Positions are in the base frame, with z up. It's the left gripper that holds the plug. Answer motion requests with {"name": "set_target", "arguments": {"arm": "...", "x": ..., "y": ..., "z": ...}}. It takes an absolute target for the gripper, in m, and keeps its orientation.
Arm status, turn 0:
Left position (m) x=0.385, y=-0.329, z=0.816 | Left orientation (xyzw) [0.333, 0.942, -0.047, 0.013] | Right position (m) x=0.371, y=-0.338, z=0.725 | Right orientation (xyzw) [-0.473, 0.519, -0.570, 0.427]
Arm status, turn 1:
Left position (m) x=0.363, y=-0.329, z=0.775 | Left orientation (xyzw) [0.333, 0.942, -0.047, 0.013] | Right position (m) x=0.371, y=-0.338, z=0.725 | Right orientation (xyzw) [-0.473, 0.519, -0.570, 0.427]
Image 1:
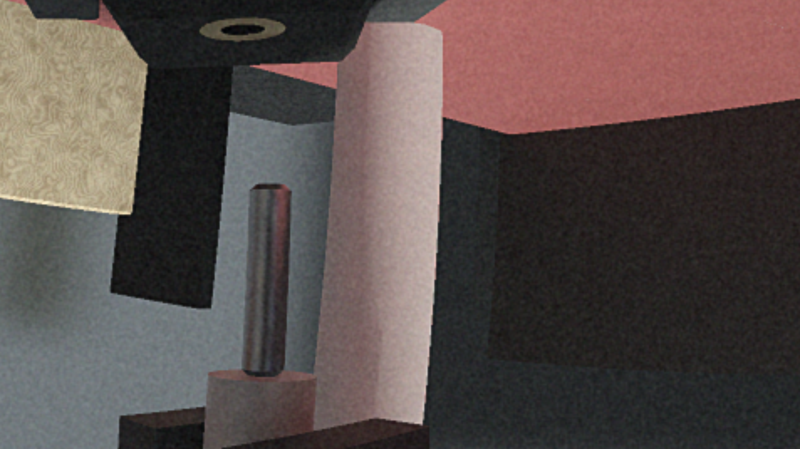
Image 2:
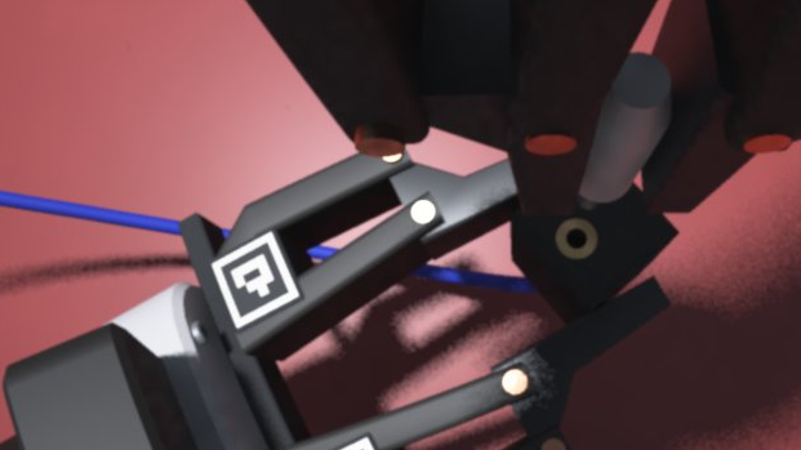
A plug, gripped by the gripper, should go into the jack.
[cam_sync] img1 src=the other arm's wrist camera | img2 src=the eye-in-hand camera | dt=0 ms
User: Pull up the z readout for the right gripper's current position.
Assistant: 0.725
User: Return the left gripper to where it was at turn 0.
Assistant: {"name": "set_target", "arguments": {"arm": "left", "x": 0.385, "y": -0.329, "z": 0.816}}
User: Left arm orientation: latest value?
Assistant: [0.333, 0.942, -0.047, 0.013]
